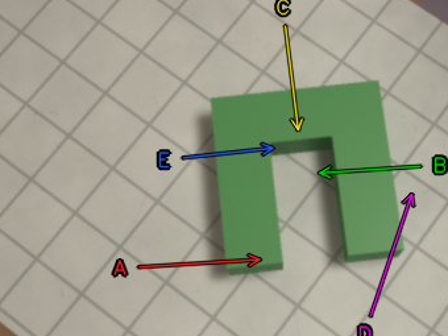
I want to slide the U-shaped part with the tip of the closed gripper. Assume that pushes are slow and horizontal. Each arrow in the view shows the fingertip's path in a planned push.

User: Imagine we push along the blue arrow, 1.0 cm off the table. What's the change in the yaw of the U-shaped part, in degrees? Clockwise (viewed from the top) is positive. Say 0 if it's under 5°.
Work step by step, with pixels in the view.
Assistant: The push goes from (182, 157) to (272, 148).
In the view, it goes mostly right.
The center of mass is at (303, 169).
The push's line passes above the center of mass.
Pushing right, above the center of mass, turns it clockwise.
Answer: 17
